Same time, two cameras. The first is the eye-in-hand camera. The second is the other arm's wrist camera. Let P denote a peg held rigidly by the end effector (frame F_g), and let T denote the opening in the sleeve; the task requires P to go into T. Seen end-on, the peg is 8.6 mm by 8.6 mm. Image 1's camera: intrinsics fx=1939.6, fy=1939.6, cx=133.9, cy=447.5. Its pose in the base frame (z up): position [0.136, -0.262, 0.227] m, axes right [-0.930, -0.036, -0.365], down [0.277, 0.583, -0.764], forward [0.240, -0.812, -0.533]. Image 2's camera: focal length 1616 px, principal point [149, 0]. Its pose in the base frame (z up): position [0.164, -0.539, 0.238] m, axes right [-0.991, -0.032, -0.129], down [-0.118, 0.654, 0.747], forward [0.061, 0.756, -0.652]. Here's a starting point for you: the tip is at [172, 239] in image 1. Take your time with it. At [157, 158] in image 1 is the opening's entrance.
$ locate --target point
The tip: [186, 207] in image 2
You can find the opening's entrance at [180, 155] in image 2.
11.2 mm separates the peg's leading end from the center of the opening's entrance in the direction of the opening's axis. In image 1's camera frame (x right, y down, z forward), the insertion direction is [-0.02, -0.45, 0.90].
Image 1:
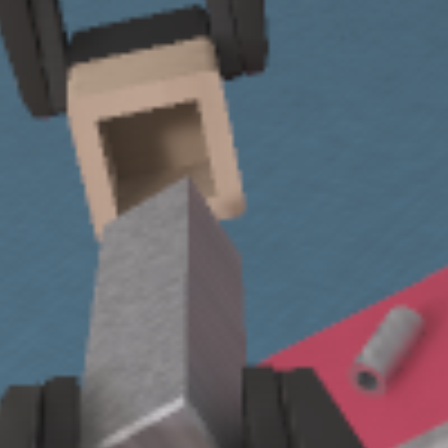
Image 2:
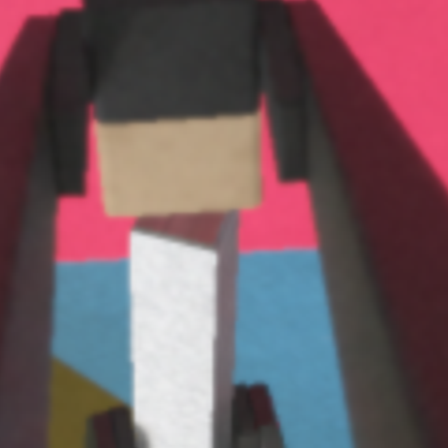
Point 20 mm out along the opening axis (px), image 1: [163, 236]
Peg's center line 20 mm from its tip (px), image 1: [169, 332]
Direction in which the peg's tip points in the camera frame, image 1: [0.03, -0.45, 0.89]
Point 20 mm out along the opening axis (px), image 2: [189, 295]
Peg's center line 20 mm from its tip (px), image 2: [185, 336]
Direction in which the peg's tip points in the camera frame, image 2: [-0.01, -0.76, -0.65]
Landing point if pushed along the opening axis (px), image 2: [181, 125]
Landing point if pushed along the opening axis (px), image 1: [168, 196]
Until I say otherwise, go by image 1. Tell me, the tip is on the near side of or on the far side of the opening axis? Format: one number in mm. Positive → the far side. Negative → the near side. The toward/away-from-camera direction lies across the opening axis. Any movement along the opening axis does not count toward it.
4
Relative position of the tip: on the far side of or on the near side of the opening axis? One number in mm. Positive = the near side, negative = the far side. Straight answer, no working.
-4
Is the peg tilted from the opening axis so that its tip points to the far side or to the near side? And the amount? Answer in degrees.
0.2° to the near side
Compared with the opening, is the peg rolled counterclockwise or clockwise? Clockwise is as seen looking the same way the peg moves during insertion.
Counterclockwise
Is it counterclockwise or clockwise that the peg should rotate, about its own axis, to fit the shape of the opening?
Clockwise
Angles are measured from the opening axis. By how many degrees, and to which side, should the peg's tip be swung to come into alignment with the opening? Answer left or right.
2.7 degrees, left
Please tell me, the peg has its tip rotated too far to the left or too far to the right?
Too far to the right.
